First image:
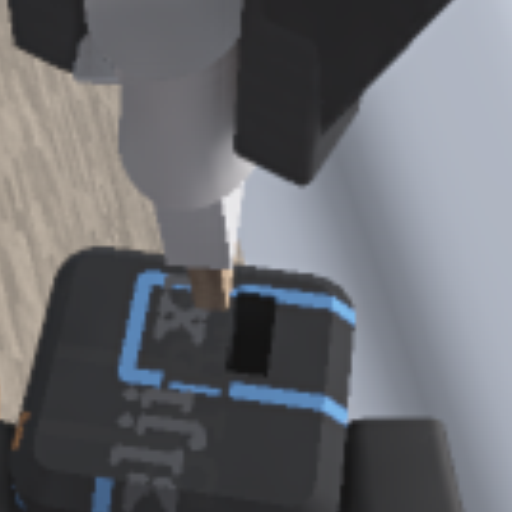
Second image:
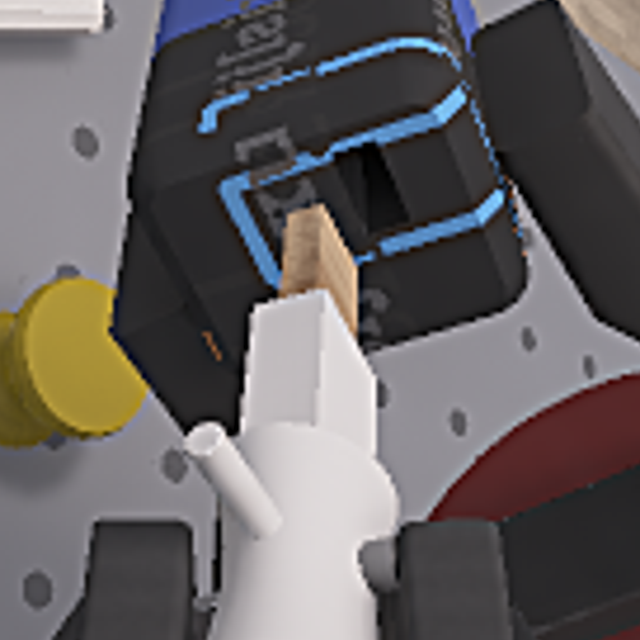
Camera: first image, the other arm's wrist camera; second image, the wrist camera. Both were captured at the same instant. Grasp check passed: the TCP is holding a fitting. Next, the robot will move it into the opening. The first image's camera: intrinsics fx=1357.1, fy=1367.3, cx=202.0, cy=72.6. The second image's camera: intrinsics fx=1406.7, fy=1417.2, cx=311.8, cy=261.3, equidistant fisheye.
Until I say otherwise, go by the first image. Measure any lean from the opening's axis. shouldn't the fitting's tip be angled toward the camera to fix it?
yes
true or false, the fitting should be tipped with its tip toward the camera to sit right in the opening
true
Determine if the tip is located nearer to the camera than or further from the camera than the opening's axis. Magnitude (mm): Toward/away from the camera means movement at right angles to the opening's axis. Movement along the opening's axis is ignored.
1 mm further
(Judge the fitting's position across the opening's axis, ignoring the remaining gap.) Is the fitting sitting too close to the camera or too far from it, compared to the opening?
Too far
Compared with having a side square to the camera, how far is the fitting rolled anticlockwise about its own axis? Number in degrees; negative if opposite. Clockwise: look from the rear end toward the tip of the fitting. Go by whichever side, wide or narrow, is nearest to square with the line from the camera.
-15
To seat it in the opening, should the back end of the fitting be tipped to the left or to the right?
right
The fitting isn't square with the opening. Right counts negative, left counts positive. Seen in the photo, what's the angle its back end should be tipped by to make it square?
-5°
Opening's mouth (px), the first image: [251, 332]
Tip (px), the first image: [217, 273]
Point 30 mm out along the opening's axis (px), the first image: [270, 118]
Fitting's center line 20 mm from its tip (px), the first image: [196, 143]
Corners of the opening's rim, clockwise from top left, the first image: [236, 290], [277, 296], [267, 376], [224, 370]
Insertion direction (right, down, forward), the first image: [-0.02, 0.64, 0.77]
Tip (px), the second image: [323, 241]
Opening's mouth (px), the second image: [371, 188]
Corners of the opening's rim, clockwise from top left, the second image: [329, 154], [375, 138], [411, 220], [366, 235]
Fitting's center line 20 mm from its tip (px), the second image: [309, 462]
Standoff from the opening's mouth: 7 mm
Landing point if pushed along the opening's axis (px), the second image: [323, 188]
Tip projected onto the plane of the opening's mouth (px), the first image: [215, 314]
